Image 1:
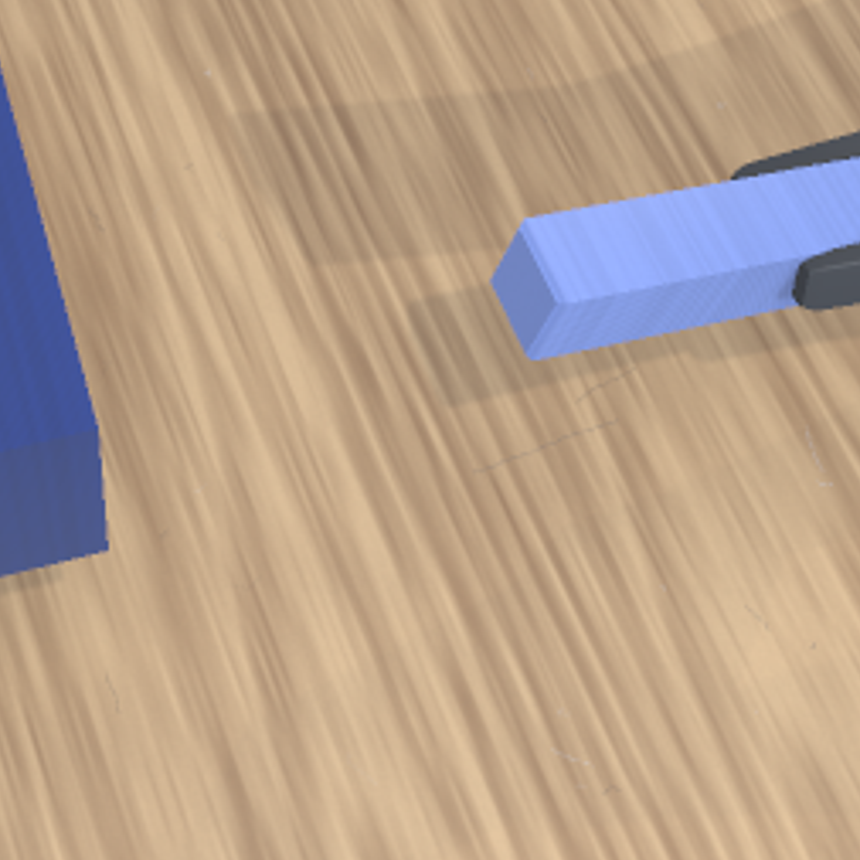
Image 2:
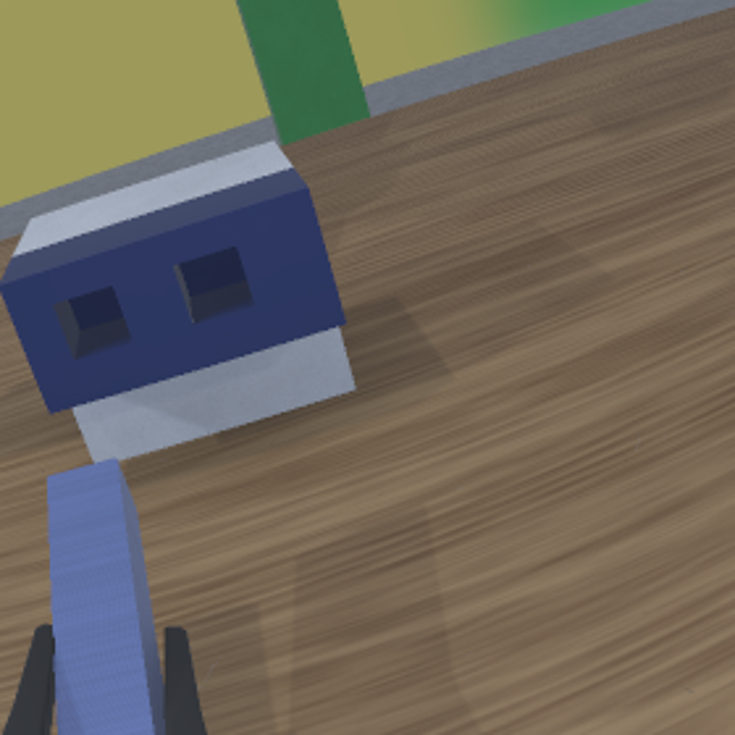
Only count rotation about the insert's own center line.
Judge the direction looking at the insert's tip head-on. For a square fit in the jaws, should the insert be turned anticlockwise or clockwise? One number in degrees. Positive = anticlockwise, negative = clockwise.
16
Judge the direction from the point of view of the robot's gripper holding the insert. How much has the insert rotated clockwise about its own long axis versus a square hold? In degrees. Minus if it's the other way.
-16
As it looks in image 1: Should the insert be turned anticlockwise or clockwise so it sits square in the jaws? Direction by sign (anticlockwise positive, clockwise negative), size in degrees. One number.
16
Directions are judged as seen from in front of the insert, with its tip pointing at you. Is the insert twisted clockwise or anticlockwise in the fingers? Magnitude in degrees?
clockwise, 16 degrees
